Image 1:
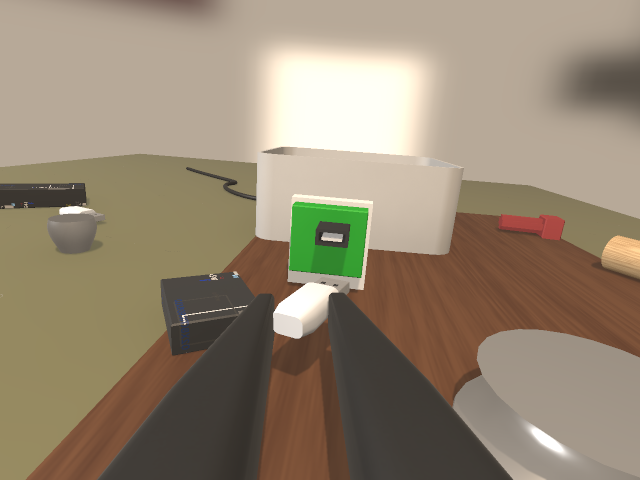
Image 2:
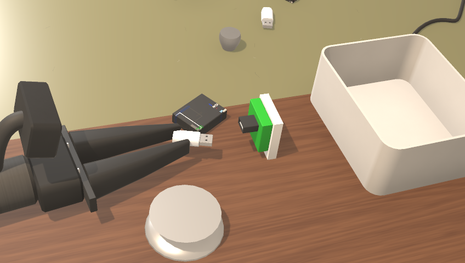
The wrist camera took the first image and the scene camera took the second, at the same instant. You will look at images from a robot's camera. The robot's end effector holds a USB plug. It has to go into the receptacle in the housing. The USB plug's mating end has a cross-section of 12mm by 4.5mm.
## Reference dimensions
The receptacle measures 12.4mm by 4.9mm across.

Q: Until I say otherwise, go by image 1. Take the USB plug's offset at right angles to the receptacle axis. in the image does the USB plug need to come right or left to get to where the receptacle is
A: left
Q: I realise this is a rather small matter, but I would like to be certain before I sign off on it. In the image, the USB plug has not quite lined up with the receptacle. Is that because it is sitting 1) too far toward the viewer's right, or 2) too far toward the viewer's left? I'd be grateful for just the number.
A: 1
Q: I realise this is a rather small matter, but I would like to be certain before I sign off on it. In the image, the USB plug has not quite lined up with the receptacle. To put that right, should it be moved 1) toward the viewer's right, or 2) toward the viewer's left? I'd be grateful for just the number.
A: 2
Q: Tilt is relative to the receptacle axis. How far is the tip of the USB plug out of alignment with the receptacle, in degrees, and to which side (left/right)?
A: 19.6 degrees, right
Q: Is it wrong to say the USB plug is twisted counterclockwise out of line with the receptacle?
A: No
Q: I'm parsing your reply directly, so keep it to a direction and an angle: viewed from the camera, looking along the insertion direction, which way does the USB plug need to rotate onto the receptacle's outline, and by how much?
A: clockwise 3.7°
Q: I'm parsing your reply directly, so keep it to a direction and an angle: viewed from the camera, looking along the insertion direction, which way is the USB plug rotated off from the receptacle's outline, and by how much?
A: counterclockwise 3.7°
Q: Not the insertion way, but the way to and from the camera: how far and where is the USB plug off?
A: 9.8 mm too far from the camera
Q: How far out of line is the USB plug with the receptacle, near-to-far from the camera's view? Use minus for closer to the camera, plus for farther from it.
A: +9.8 mm
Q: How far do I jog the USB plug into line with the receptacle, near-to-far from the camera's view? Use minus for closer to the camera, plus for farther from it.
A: -9.8 mm
